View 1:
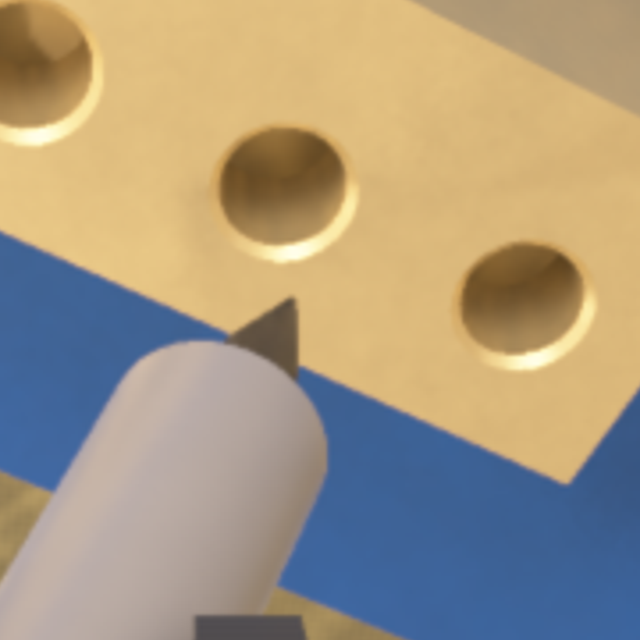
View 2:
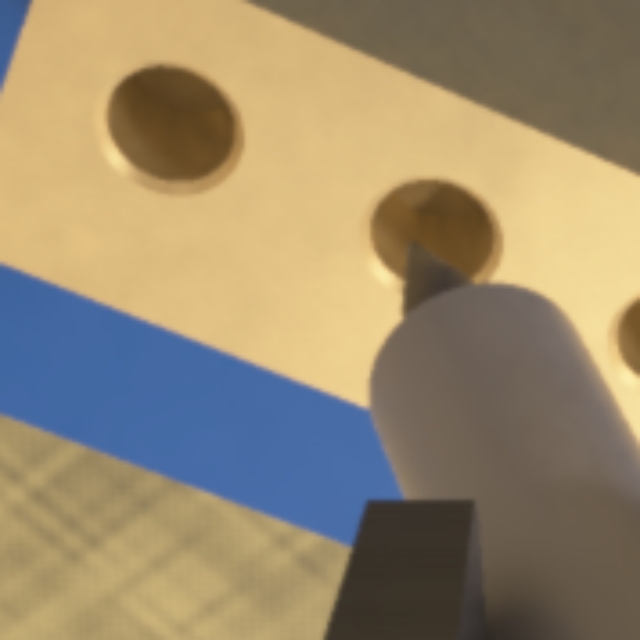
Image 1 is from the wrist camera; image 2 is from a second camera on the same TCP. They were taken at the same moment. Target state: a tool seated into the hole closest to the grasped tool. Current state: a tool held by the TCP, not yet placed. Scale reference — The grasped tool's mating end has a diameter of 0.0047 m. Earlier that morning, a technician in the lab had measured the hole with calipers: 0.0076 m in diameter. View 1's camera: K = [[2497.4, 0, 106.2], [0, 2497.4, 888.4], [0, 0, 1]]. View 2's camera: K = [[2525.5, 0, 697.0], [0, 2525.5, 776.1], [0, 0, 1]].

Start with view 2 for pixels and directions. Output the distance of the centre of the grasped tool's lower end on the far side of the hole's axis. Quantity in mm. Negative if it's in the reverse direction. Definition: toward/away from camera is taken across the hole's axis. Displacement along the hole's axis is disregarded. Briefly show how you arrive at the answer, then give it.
View 2: tip at [412, 246], hole at [431, 240]
View 1: tip at [291, 302], hole at [283, 192]
Let g be the gap along the axis, d the offset away from view 2's camera, and s the offset to the right in view 2
s ≈ -1.0 mm
In view 2 it looks 0.6 mm out along the axis: 0.52 g + 0.86 d + 0.01 s = 0.6
In view 1 it looks 6.1 mm out along the axis: 0.46 g - 0.83 d - 0.31 s = 6.1
Solving: g = 6.6 mm, d = -3.3 mm
=> -3.3
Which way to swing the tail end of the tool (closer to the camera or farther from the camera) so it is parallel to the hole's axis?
farther
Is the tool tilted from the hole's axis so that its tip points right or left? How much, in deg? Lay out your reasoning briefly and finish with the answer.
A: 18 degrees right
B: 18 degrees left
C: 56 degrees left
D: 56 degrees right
Tip at [412, 246]
30 mm back along its center line: [553, 538]
If it were straight, that would be at [362, 564]
The difference has a component of 184.0 px right
At about 20.26 px/mm, that's 184.0 / 20.26 = 9.1 mm
Its tail end leans asin(9.1 / 30) = 18° that way, so its tip points left
=> B
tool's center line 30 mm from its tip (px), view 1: [133, 602]
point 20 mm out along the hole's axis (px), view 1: [303, 371]
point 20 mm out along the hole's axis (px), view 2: [403, 429]
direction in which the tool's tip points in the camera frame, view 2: [-0.31, -0.63, 0.71]
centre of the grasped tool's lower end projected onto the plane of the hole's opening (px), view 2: [422, 189]
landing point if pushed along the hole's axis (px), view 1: [285, 246]
